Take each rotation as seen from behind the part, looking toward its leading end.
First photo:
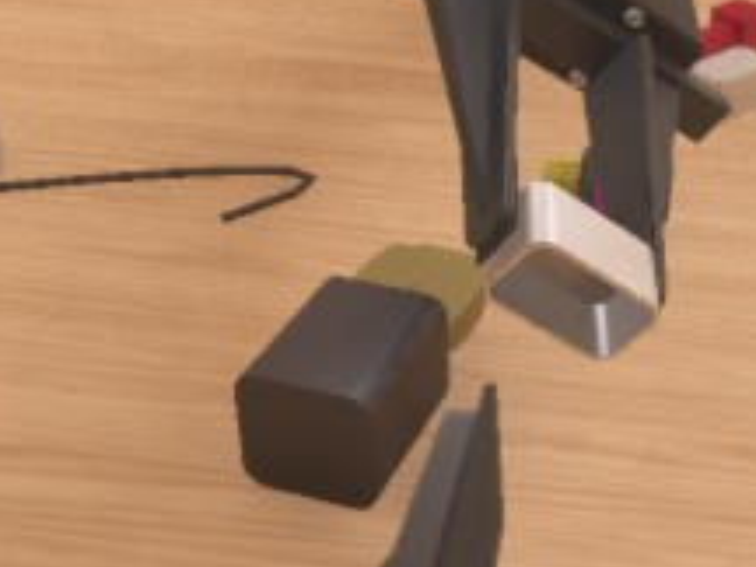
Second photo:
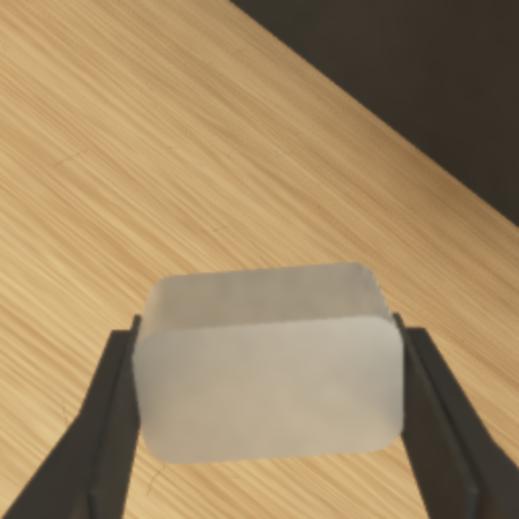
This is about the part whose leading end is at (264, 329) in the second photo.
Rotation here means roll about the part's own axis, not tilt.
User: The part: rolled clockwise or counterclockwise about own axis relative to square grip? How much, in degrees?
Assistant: counterclockwise, 4 deg
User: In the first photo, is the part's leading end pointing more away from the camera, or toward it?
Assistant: toward
